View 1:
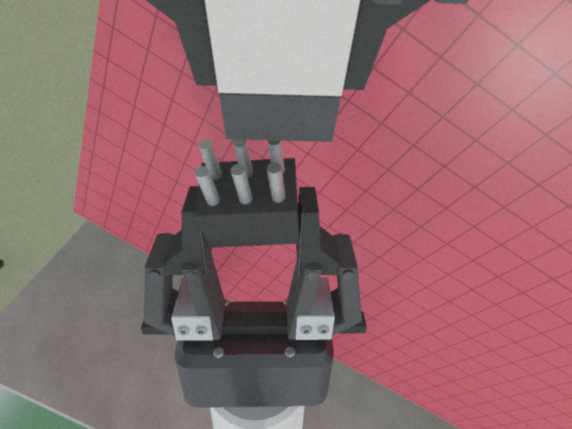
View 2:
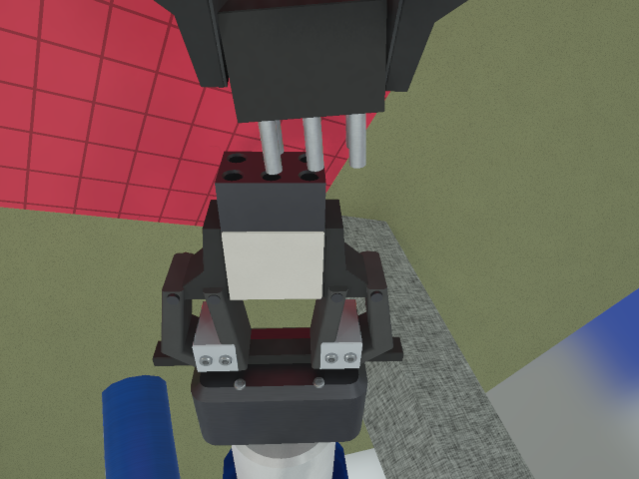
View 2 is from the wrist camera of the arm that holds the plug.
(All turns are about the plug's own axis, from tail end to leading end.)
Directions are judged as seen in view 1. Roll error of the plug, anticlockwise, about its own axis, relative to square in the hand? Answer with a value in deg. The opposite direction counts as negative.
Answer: 0

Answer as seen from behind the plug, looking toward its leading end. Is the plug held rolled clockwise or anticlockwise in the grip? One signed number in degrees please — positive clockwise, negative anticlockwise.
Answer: 0
